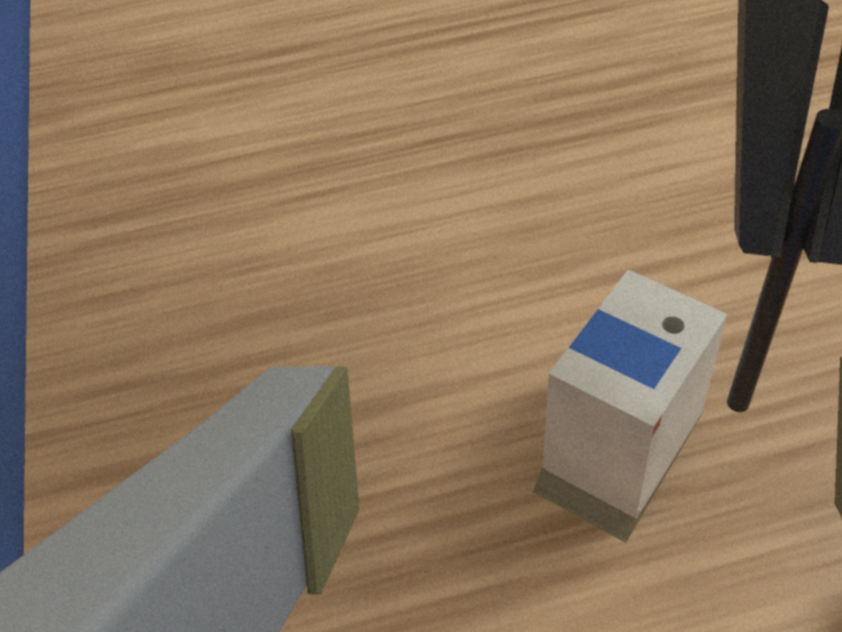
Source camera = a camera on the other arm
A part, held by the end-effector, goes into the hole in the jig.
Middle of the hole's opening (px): (673, 325)
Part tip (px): (738, 402)
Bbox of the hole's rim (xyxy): [661, 316, 684, 333]
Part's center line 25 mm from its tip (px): (765, 321)
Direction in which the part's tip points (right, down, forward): [-0.04, 0.65, 0.75]
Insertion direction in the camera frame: [-0.02, 0.66, 0.75]
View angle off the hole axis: 41°
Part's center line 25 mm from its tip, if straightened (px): (762, 320)

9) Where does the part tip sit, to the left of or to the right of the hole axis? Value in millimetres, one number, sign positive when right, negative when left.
+16.2

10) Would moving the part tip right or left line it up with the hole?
Left

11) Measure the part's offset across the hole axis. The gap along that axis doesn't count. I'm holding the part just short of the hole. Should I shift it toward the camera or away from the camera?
I should shift it away from the camera.

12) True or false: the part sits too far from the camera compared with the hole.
False

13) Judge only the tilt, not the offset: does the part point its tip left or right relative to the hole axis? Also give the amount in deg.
1° left
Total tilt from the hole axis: 1°
